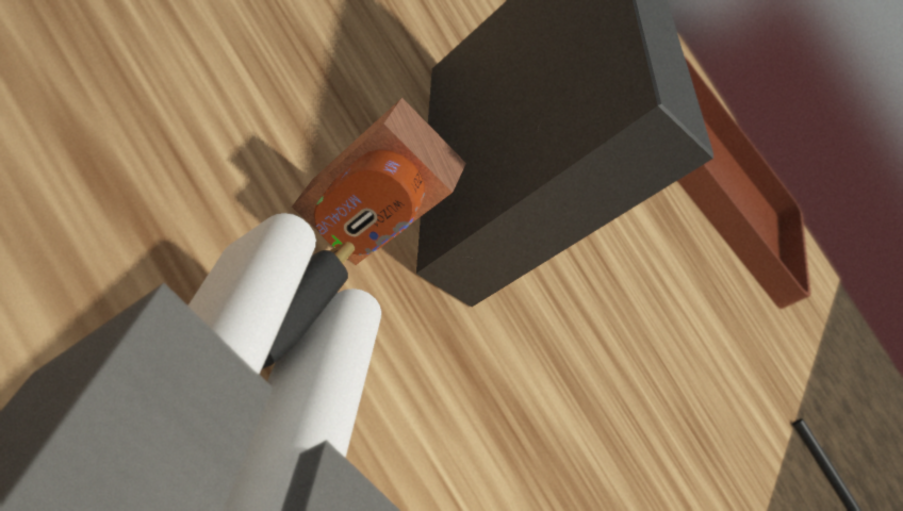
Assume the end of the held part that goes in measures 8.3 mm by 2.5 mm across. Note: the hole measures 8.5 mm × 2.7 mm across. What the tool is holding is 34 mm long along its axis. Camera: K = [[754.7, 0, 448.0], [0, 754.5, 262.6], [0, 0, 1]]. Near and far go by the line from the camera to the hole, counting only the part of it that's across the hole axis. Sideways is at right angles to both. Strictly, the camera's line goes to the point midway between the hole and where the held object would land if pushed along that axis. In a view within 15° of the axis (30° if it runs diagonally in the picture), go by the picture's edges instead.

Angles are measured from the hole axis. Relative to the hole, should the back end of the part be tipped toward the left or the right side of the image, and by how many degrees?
Toward the right side, 6 degrees

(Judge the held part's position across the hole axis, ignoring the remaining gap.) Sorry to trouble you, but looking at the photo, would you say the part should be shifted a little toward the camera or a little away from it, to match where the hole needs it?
toward

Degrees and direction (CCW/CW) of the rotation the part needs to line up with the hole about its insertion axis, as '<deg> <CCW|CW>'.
9 CCW

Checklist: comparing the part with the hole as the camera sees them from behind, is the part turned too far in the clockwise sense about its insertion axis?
Yes
